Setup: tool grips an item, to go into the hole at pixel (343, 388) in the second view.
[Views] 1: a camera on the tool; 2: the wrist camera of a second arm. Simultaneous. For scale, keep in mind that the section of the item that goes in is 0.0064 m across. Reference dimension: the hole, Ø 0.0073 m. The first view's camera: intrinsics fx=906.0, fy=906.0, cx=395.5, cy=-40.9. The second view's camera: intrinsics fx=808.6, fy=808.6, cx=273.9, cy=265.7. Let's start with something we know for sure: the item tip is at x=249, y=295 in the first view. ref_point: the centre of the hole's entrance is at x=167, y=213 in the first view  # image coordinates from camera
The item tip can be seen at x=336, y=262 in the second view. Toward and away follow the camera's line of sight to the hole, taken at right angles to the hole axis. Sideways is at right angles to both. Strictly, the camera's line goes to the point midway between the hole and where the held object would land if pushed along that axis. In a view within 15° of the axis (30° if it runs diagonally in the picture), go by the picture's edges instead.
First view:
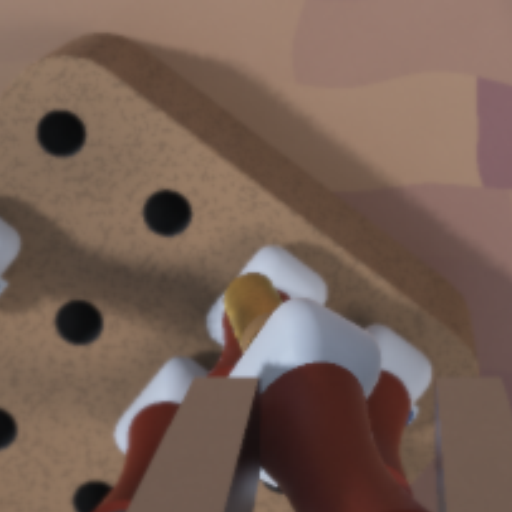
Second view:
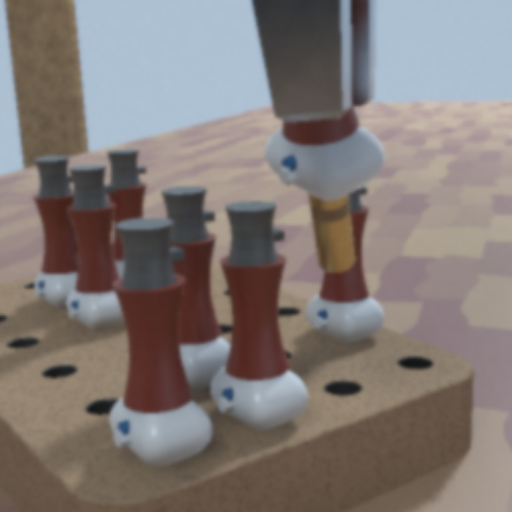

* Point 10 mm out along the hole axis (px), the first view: x=150, y=241
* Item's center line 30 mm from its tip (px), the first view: x=321, y=449
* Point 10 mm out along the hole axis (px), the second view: x=342, y=341
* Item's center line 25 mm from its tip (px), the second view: x=320, y=130
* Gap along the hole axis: 31 mm
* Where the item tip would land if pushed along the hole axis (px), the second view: x=338, y=428
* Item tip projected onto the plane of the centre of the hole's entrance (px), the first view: x=280, y=198

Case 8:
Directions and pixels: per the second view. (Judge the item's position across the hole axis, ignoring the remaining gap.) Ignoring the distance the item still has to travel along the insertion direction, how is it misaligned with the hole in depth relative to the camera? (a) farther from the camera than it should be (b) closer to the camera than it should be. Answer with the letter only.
b

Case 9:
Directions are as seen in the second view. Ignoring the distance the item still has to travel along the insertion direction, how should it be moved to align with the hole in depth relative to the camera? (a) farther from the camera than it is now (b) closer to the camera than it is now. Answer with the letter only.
a

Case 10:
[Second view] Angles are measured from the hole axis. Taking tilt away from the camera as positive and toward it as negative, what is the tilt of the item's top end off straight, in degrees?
-21°

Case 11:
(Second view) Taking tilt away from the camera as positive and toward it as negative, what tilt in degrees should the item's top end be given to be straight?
+21°

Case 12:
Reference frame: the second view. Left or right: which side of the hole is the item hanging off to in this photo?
left

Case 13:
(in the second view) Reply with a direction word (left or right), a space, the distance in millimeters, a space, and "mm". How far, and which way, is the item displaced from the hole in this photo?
left 1 mm
